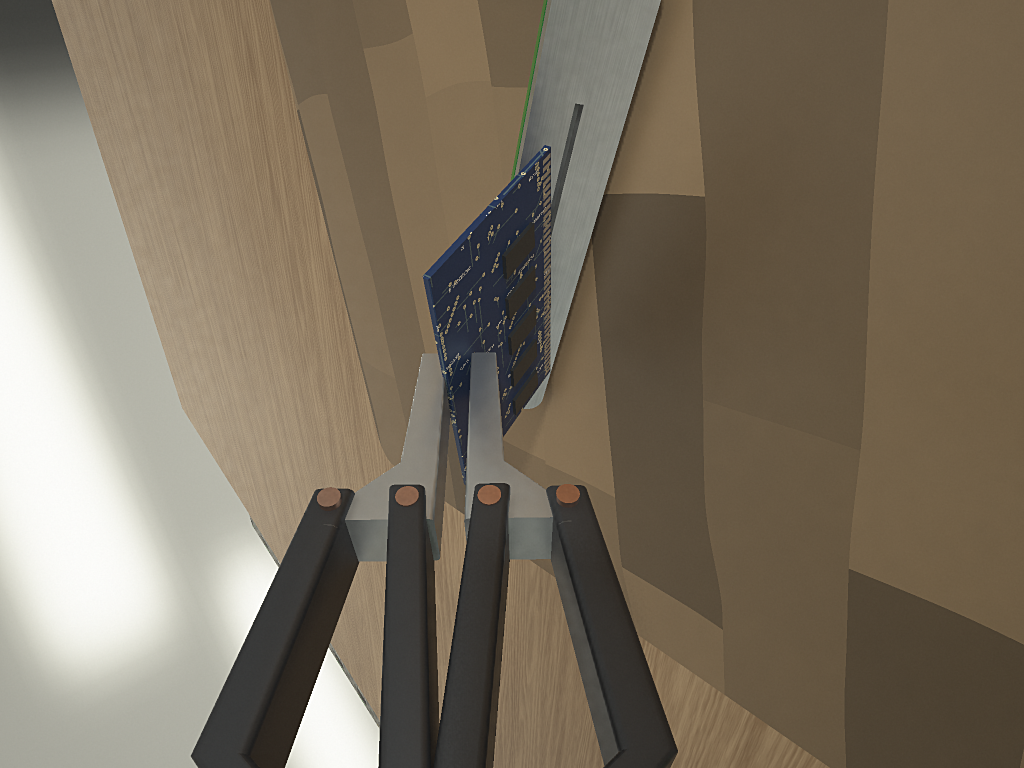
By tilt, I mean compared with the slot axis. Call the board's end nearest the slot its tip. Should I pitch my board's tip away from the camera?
Yes.
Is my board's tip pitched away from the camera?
No.
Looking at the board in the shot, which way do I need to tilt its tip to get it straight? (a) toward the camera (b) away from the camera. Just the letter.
b
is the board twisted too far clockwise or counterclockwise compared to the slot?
counterclockwise
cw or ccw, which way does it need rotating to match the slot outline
cw
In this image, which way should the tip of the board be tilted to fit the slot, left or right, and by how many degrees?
Left, 32 degrees
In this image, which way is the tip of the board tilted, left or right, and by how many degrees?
Right, 32 degrees
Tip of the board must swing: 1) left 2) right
1
